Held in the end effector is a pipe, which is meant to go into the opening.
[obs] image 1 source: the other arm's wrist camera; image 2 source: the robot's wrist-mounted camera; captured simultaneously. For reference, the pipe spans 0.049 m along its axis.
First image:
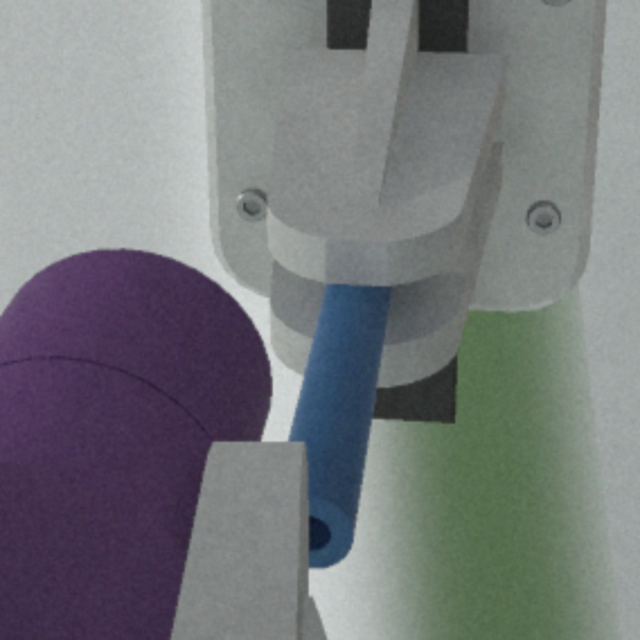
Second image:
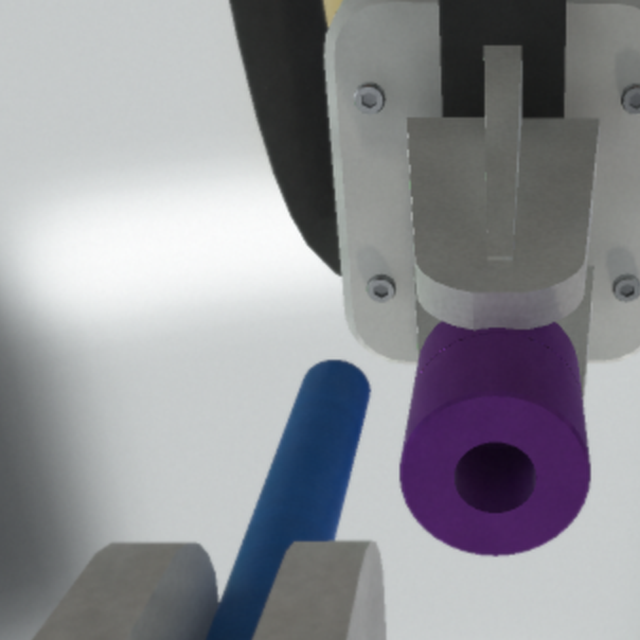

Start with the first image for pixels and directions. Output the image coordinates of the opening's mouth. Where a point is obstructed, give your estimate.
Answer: [133, 372]
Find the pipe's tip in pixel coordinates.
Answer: [310, 533]
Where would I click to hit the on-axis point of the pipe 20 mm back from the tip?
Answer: [339, 388]
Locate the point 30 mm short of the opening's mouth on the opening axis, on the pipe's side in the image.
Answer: [216, 195]
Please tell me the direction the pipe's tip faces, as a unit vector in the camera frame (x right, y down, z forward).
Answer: [-0.10, 0.35, -0.93]
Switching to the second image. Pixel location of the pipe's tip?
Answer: [336, 390]
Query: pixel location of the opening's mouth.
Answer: [495, 478]
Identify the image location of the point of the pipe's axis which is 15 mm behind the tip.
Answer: [310, 472]
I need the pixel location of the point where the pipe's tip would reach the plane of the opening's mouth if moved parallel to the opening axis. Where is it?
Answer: [340, 375]
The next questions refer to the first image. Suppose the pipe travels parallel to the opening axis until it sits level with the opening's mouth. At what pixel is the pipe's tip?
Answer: [304, 561]
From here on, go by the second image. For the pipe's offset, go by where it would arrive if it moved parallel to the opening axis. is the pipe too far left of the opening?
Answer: yes
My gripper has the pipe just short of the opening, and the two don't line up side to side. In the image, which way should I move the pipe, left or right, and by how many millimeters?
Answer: Right, 17.1 mm
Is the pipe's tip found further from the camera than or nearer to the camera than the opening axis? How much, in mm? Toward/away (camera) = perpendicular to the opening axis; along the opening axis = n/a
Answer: 9.3 mm nearer
